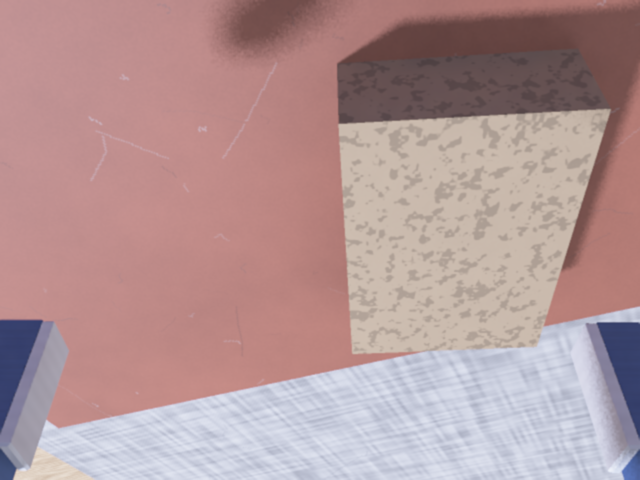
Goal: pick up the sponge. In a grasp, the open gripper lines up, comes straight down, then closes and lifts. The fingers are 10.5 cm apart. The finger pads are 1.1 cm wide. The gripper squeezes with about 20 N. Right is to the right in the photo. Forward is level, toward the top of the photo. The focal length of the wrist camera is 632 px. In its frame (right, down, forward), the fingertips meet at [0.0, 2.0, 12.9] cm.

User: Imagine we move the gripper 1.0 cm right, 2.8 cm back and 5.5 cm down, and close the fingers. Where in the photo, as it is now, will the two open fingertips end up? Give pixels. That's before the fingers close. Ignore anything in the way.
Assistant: [177, 237] and [530, 238]

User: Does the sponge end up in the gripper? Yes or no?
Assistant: No
